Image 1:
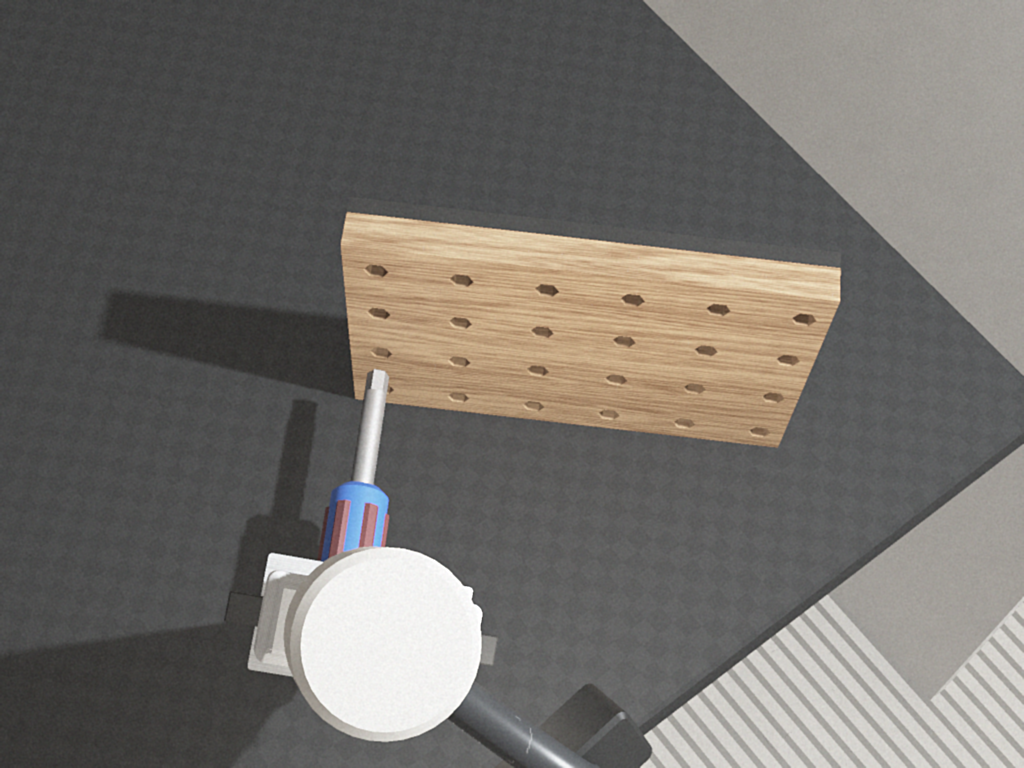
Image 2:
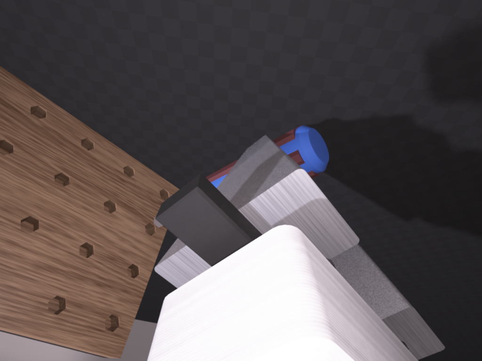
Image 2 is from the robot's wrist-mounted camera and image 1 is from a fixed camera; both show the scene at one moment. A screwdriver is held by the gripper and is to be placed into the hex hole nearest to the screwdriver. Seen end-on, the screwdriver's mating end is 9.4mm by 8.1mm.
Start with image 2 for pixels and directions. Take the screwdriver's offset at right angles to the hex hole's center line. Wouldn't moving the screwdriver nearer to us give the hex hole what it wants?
Yes
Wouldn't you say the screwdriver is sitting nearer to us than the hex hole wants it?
No
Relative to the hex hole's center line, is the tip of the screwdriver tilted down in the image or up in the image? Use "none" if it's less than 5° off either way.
none
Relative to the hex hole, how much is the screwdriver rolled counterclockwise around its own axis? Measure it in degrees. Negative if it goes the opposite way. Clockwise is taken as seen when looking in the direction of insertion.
-11.1
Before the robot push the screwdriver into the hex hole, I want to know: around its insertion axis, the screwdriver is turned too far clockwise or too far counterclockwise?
Too far clockwise
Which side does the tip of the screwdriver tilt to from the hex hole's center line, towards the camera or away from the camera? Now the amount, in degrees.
Away, 0.6°
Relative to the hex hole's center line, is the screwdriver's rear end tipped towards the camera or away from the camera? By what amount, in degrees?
Towards, 0.6°
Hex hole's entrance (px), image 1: (381, 352)
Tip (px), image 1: (378, 373)
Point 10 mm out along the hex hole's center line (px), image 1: (377, 373)
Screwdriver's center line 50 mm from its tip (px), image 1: (362, 480)
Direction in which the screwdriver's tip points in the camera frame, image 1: [0.09, -0.88, 0.47]
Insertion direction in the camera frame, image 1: [0.11, -0.87, 0.47]
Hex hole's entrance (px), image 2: (150, 229)
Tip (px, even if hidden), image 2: (158, 221)
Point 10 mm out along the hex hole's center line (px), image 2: (158, 225)
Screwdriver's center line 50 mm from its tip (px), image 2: (201, 201)
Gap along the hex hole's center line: 7.9 mm
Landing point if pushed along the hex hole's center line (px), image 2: (152, 224)
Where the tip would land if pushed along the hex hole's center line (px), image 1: (381, 357)
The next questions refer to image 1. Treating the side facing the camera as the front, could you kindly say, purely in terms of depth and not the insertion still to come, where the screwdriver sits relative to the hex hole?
Behind it
